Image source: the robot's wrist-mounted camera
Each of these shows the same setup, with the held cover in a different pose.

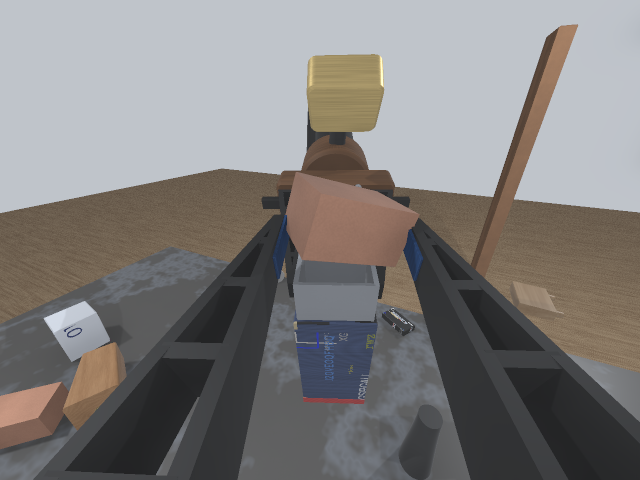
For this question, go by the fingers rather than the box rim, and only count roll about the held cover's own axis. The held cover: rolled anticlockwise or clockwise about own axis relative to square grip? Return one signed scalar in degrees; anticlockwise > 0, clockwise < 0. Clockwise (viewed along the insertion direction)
23.5

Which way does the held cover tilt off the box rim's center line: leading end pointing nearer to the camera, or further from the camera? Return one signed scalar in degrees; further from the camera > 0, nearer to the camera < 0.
-13.1
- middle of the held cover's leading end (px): (337, 245)
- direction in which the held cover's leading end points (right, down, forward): [-0.28, 0.89, 0.37]
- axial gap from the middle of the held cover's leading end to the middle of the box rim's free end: 0.011 m

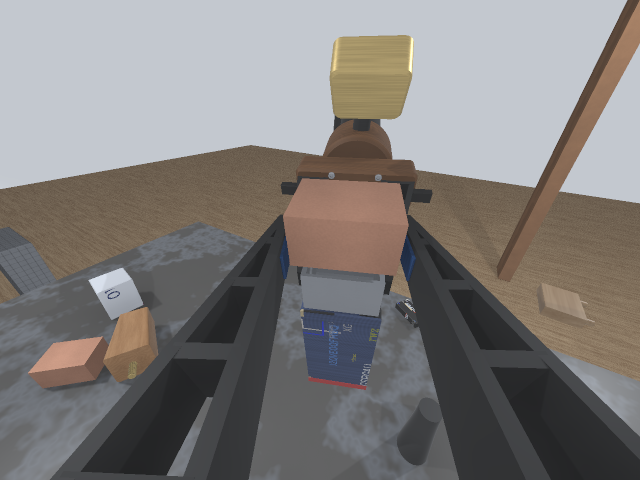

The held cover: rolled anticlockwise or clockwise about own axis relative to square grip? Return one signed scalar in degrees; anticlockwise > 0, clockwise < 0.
-6.7

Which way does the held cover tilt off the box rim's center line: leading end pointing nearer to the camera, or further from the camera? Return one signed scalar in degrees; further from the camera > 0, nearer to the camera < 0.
-0.1
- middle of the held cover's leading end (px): (344, 246)
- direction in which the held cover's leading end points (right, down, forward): [0.02, 0.78, 0.63]
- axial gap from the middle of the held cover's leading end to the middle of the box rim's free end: 0.008 m

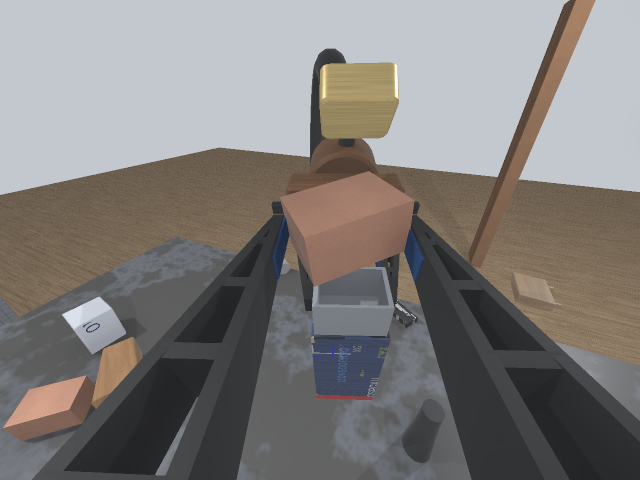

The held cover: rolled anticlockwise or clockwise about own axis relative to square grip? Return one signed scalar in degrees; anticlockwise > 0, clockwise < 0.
24.7
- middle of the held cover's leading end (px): (345, 246)
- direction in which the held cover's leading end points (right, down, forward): [0.11, 0.77, 0.63]
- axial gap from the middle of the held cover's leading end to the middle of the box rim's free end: 0.020 m

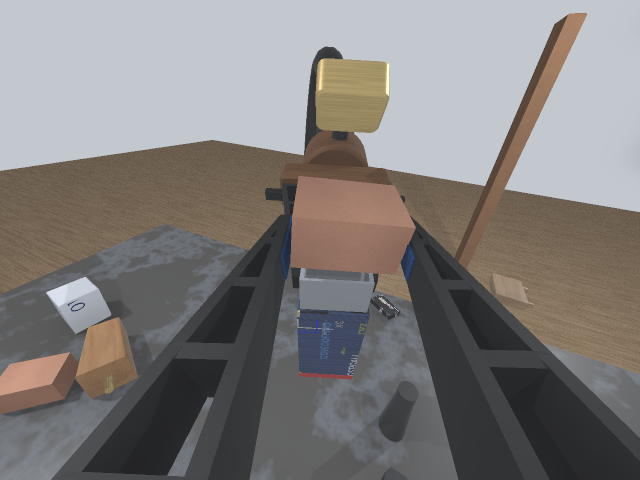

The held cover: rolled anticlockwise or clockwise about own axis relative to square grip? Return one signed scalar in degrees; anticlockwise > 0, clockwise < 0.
2.5

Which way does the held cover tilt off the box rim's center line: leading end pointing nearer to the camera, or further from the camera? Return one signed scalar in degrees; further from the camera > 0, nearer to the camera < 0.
0.0
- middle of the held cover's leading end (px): (340, 246)
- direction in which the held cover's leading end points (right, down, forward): [-0.11, 0.76, 0.64]
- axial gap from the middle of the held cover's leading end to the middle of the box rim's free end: 0.018 m

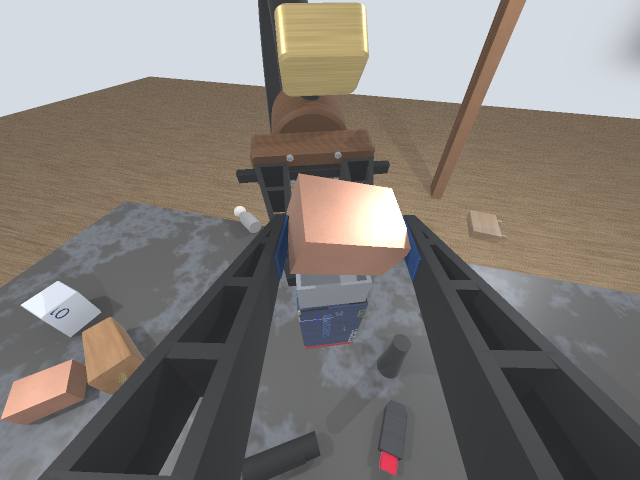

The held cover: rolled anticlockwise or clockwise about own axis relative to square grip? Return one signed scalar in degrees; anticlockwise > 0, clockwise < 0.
9.4

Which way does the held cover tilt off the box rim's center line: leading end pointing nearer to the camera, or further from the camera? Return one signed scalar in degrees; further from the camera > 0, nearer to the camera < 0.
1.2
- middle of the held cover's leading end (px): (333, 244)
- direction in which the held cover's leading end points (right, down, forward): [-0.31, 0.53, 0.79]
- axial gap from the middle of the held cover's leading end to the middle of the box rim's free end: 0.016 m

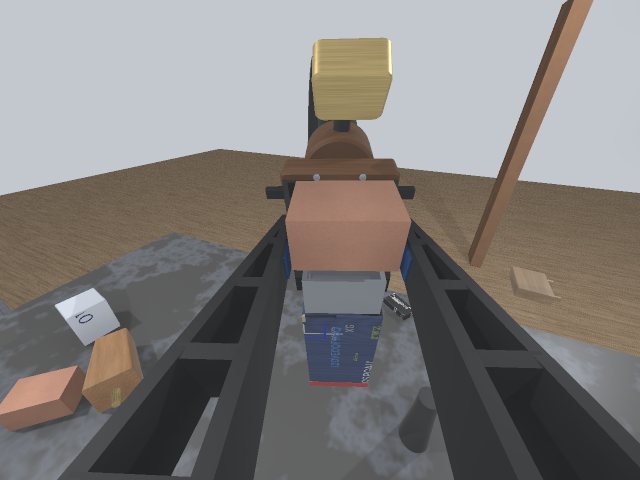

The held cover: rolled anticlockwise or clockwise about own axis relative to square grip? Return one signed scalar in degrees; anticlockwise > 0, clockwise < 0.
0.0

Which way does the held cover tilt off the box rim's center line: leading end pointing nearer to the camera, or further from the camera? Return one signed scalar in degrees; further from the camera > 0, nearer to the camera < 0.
0.0
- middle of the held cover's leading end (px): (343, 246)
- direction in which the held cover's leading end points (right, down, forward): [0.02, 0.78, 0.63]
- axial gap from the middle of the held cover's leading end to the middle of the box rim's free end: 0.009 m

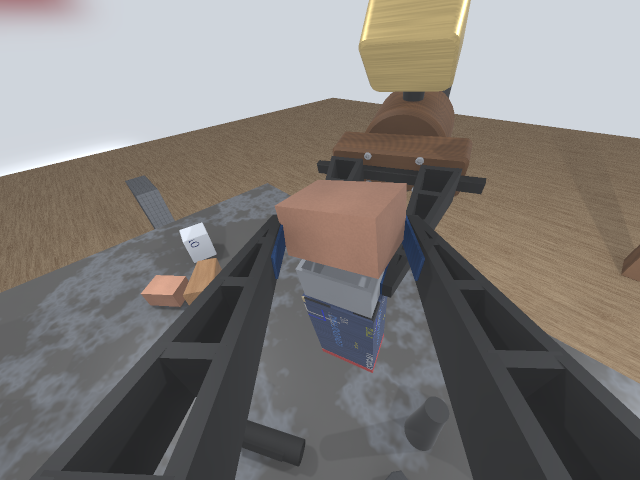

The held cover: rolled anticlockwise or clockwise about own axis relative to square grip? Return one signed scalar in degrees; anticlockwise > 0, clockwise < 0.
-30.8

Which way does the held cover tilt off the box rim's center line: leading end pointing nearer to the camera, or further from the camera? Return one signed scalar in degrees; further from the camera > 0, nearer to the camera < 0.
-15.9
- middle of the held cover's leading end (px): (346, 246)
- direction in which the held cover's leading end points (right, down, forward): [0.16, 0.85, 0.51]
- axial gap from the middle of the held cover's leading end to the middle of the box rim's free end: 0.008 m

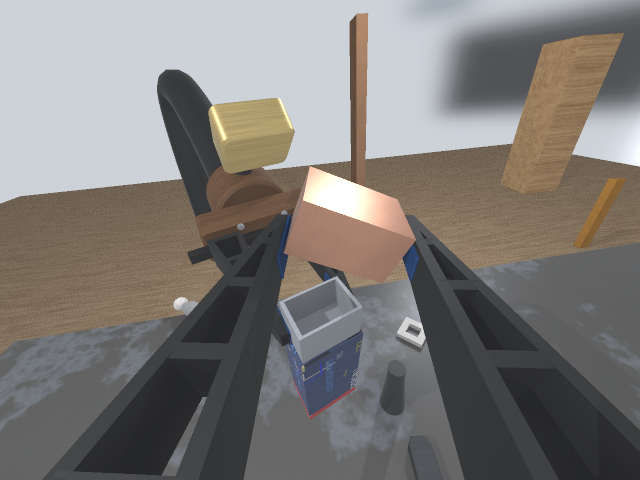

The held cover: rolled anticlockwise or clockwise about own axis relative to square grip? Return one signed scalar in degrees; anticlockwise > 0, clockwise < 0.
0.5

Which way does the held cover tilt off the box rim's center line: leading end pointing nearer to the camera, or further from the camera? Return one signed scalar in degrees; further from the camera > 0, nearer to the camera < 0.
-1.6
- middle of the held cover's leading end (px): (334, 245)
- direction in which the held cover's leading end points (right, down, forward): [-0.35, 0.74, 0.57]
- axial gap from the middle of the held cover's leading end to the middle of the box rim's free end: 0.035 m
